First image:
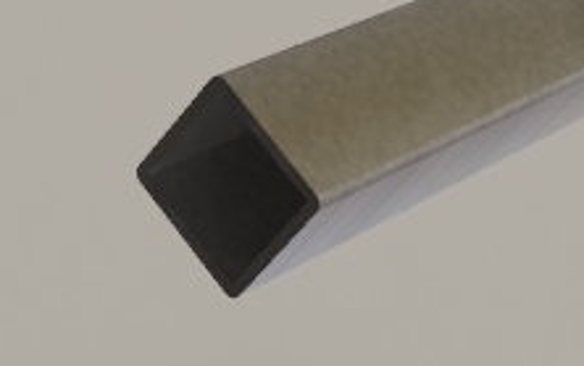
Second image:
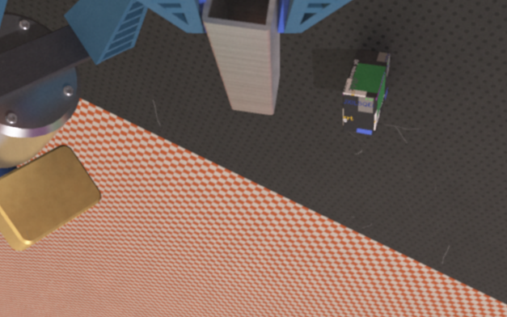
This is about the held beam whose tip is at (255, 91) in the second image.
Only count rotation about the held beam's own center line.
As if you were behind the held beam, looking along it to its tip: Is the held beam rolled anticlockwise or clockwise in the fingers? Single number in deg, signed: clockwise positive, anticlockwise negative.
9
